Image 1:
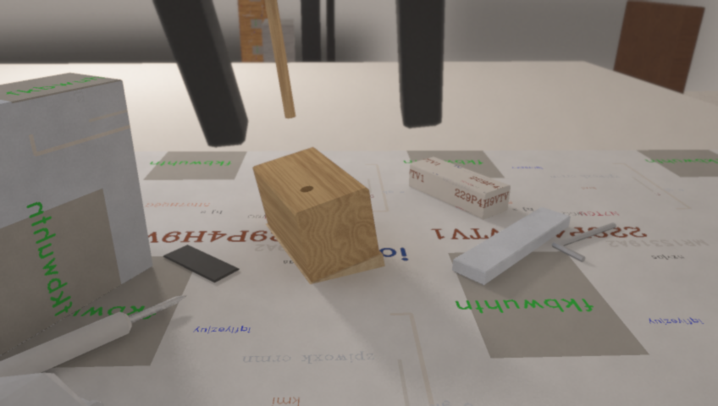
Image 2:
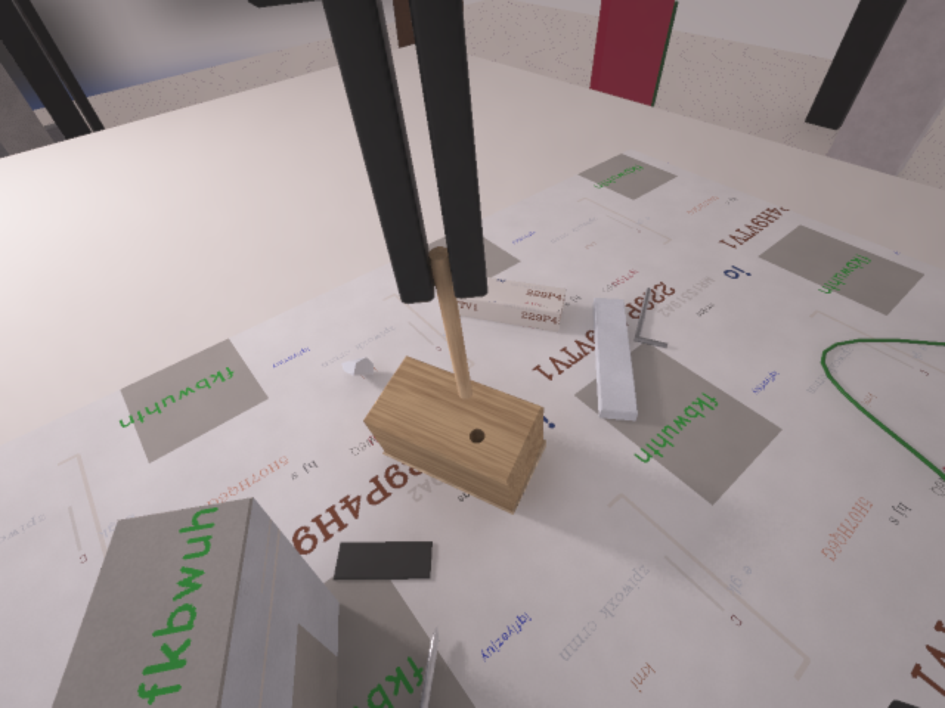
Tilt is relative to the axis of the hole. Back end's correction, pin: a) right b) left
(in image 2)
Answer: b
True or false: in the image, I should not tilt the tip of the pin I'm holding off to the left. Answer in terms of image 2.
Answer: True
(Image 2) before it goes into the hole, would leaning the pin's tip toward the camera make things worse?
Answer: yes
